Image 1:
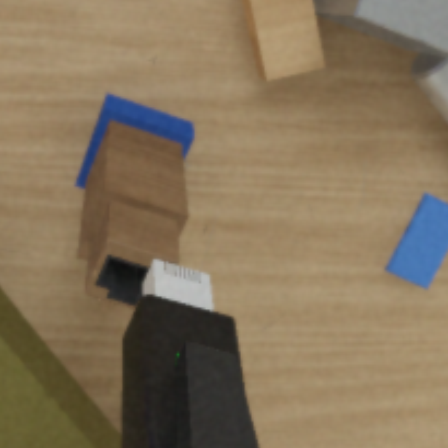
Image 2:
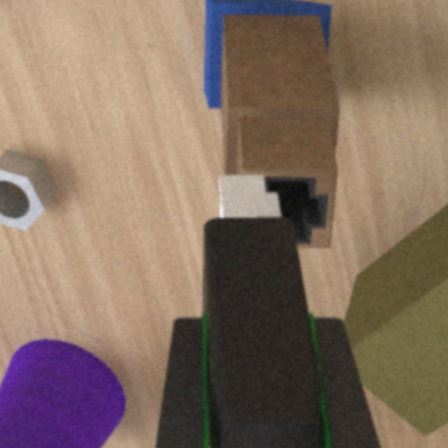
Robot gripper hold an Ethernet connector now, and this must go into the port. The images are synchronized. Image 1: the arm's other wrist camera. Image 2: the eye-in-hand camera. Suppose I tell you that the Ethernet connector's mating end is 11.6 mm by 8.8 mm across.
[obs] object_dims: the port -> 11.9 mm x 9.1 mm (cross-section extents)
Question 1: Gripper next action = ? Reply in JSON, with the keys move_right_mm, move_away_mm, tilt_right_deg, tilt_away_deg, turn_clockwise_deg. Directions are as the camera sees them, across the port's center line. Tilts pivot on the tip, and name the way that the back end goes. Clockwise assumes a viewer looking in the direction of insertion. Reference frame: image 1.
{"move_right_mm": -9.1, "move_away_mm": 5.2, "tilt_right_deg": 0, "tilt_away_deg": -2, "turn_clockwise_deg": 1}
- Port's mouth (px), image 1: (131, 279)
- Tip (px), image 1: (175, 278)
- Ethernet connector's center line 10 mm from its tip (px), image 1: (177, 311)
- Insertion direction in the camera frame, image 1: [0.00, -0.49, 0.87]
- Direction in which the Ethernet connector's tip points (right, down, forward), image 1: [0.00, -0.51, 0.86]
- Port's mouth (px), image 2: (287, 210)
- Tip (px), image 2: (240, 205)
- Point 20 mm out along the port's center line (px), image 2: (298, 292)
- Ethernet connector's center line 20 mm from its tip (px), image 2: (249, 290)
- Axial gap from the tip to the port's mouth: 7.5 mm
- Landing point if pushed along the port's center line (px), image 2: (238, 177)
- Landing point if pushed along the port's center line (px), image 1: (174, 257)
